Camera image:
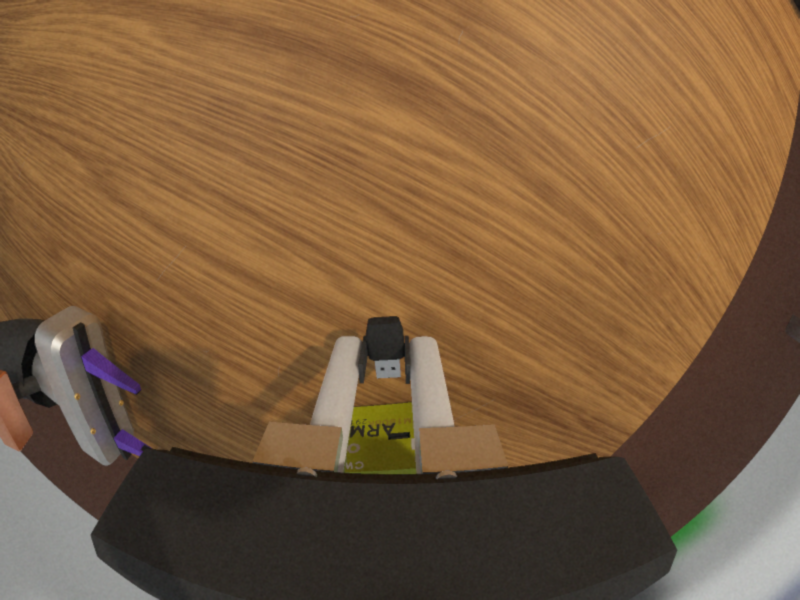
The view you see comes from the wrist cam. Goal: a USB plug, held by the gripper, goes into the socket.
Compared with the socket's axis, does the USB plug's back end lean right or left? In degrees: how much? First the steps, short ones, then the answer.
Tip at [388, 375]
30 mm back along its center line: [383, 321]
If it were straight, that would be at [380, 322]
The difference has a component of 3.4 px right
At about 2.2 px/mm, that's 3.4 / 2.2 = 1.5 mm
Its back end leans asin(1.5 / 30) = 3° that way, so its tip points left
Final answer: 3° right
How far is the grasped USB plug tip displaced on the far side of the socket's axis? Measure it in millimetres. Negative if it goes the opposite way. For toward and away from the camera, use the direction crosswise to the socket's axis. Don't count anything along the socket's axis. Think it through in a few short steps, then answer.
Tip at [388, 375], socket at [399, 435]
Gap along the axis ≈ 42.6 mm
Pushed straight in, it lands at [399, 433]
Its miss has a component of 1.9 px away from the camera
Scale that way ≈ 1.23 px/mm
Offset = 1.9 / 1.23 = 1.5 mm
Final answer: 1.5
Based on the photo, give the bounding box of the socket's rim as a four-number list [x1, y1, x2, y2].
[388, 431, 410, 439]
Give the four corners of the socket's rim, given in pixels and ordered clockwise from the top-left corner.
[388, 433], [410, 431], [410, 438], [388, 439]
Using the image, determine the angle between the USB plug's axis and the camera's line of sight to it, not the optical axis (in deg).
54
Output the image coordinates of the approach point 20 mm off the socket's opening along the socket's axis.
[394, 410]
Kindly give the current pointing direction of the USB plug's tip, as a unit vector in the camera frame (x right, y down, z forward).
[0.07, 0.92, 0.38]
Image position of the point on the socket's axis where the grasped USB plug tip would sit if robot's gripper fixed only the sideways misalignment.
[388, 377]
